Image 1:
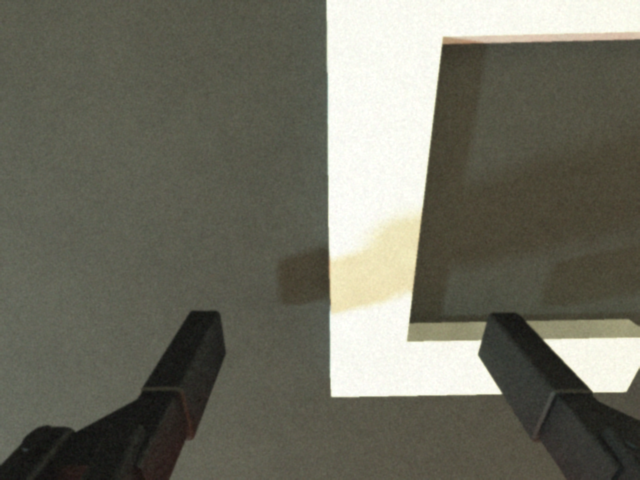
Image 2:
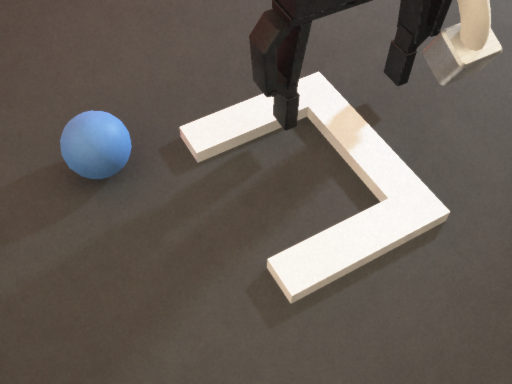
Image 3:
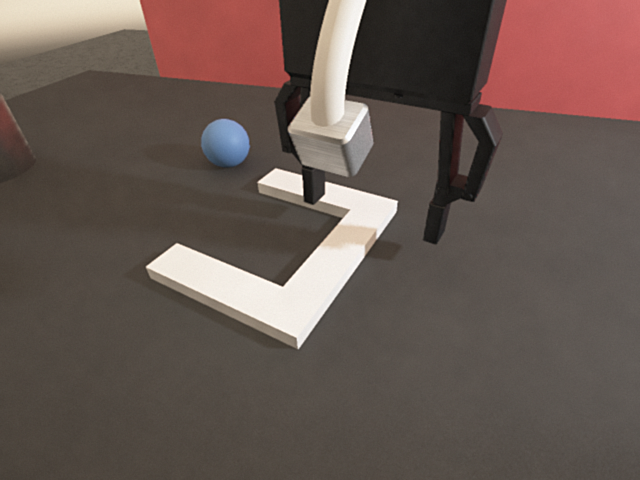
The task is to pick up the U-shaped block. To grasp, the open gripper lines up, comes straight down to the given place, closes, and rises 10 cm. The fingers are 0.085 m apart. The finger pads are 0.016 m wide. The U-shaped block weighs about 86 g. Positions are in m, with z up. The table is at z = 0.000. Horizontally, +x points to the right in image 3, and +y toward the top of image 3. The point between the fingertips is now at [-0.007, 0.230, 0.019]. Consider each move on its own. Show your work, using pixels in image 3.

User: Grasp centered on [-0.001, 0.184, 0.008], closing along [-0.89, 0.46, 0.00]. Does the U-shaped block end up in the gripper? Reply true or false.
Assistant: Open fingertips: [327, 250] and [452, 289]
Their height above the table: 0.008 m
Way in: a finger hits the U-shaped block at [321, 255].
Answer: false

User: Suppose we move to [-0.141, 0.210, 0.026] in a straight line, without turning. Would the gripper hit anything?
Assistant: Path of the gripper's tip: [370, 215] to [175, 228]
Height above the table: 0.019 m to 0.026 m
Nothing is in the way.
Answer: No

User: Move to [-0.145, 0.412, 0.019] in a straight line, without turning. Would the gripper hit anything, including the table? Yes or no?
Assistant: Path of the gripper's tip: [370, 215] to [227, 122]
Height above the table: 0.019 m to 0.019 m
After 0.103 m, a finger hits the ball at [243, 147].
Answer: Yes
